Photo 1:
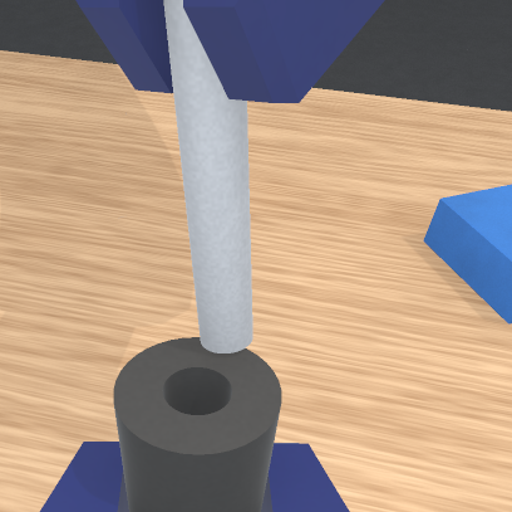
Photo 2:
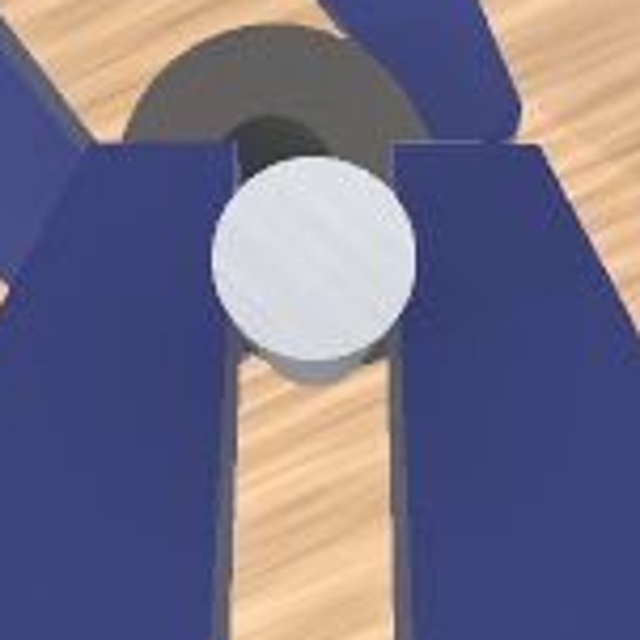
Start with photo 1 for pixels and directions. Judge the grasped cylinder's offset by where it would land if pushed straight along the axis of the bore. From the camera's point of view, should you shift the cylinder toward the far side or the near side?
The near side

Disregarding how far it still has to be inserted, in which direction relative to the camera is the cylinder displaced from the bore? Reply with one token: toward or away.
away

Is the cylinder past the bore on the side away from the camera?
Yes

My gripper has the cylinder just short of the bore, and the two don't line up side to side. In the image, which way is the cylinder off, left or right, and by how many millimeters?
Right, 3.0 mm

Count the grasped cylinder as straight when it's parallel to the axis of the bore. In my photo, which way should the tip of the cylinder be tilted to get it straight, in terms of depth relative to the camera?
Away from the camera

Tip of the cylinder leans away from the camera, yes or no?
No

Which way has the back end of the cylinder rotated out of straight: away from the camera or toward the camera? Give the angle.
Away from the camera, 4°

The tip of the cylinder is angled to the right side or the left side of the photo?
It is angled to the right side.
